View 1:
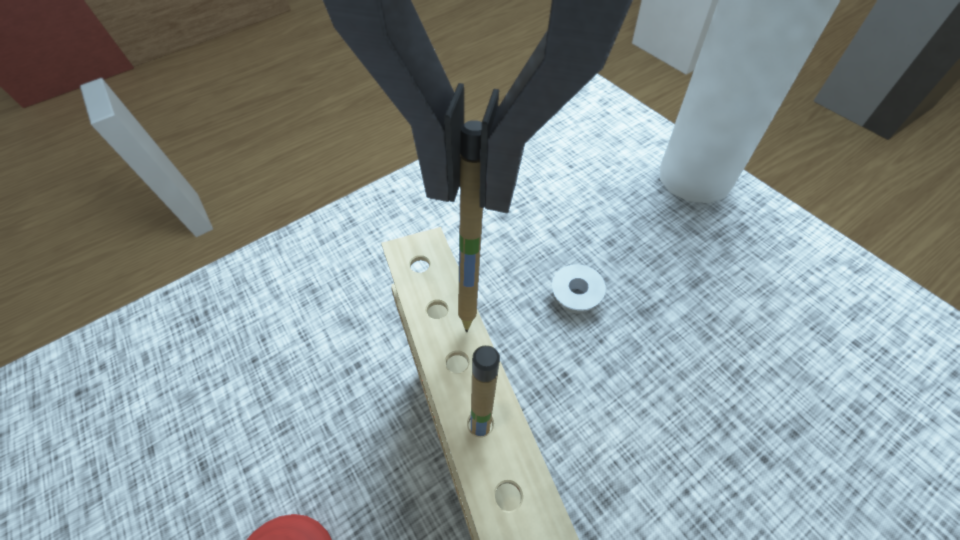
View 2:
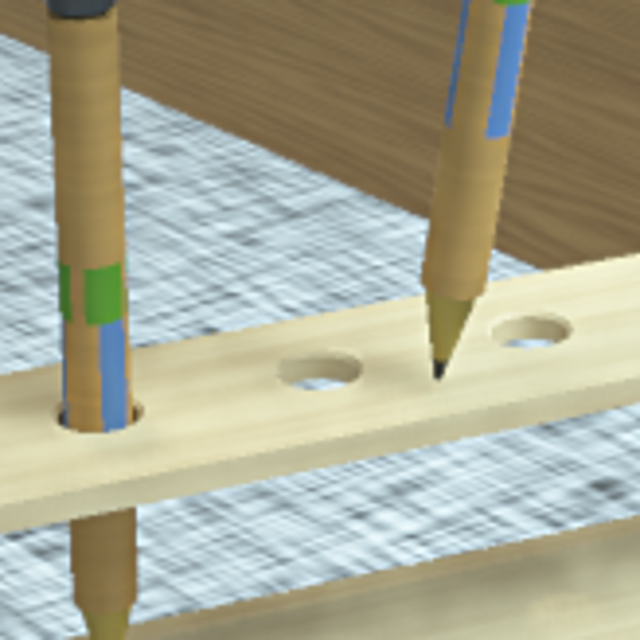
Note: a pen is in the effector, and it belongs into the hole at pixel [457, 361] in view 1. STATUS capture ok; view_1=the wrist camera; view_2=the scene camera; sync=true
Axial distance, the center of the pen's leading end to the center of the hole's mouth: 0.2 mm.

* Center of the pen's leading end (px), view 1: [466, 332]
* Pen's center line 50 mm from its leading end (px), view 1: [469, 249]
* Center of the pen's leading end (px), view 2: [437, 379]
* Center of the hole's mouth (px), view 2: [318, 369]
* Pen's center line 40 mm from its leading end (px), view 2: [485, 78]
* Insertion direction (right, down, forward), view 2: [-0.03, 0.93, 0.37]
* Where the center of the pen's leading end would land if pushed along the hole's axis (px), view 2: [437, 381]
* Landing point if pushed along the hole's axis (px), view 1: [466, 332]

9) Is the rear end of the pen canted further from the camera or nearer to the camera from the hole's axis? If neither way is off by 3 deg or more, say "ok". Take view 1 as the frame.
Further

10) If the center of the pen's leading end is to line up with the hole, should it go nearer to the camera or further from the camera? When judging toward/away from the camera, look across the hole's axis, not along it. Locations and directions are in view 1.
Nearer

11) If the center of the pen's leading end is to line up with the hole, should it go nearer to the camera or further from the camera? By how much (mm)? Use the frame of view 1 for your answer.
Nearer, 14.1 mm

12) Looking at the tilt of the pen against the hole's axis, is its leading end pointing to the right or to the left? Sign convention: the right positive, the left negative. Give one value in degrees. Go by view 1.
-1

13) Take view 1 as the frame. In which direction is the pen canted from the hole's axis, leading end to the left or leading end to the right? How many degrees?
Left, 1 deg

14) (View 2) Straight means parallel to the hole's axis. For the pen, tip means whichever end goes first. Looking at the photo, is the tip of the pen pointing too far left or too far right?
It's pointing too far left.

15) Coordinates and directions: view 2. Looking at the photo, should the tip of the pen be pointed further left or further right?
It should be pointed further right.

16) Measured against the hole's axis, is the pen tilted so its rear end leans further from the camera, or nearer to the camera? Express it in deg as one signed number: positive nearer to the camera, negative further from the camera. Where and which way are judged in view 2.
1

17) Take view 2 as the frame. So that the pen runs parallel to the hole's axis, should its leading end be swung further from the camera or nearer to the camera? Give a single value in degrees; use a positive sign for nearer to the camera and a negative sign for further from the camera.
1
